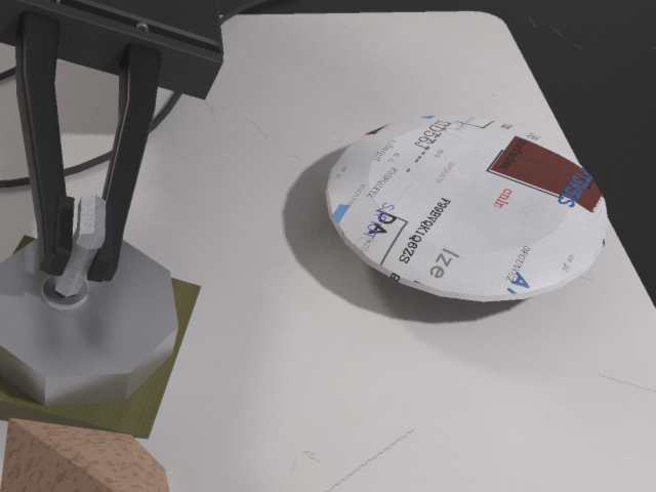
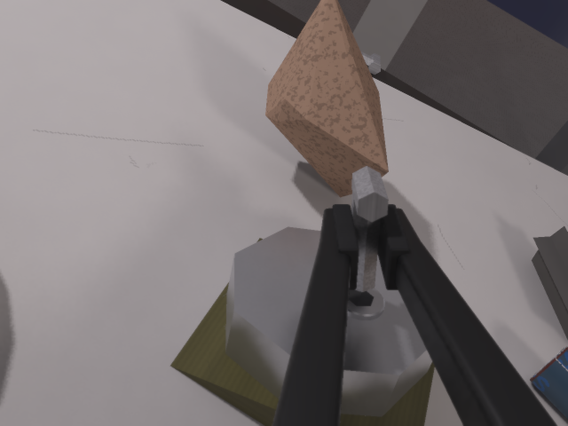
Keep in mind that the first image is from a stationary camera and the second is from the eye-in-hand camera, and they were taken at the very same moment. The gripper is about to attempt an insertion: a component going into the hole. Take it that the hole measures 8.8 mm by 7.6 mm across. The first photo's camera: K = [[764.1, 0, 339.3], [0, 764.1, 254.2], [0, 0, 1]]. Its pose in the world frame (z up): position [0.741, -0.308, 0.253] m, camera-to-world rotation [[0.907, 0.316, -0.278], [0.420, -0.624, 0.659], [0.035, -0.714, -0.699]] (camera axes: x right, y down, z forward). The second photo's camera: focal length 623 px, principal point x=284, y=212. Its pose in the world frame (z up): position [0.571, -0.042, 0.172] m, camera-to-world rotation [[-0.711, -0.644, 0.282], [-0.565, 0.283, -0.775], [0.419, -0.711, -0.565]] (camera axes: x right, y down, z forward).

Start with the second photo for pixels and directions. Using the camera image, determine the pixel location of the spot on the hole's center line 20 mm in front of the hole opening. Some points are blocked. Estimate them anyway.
x=378, y=241
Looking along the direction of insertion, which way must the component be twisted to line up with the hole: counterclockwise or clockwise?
clockwise
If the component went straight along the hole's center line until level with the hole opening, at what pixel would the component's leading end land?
x=358, y=292
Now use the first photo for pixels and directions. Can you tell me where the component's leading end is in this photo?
x=66, y=287
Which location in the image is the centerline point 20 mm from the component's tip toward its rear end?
x=81, y=251
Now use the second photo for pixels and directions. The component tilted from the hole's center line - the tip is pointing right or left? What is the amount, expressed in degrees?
12 deg right
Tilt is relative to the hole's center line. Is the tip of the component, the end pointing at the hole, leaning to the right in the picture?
Yes
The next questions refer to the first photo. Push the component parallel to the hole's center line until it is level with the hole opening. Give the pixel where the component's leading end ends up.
x=66, y=292
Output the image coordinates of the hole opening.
x=65, y=288
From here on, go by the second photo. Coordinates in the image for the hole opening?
x=359, y=296
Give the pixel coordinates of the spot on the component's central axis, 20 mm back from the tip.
x=365, y=224
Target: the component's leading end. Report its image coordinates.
x=360, y=284
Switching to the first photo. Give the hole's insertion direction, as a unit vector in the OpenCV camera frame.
[-0.28, 0.66, 0.69]
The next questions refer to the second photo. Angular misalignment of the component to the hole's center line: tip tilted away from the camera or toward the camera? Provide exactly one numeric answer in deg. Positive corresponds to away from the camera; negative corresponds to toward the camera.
-1
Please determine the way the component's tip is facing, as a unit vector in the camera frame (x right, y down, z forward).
[0.00, 0.88, 0.48]
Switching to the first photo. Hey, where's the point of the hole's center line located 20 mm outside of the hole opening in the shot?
x=67, y=248
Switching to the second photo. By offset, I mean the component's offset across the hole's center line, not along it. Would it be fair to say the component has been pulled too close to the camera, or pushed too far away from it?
pushed
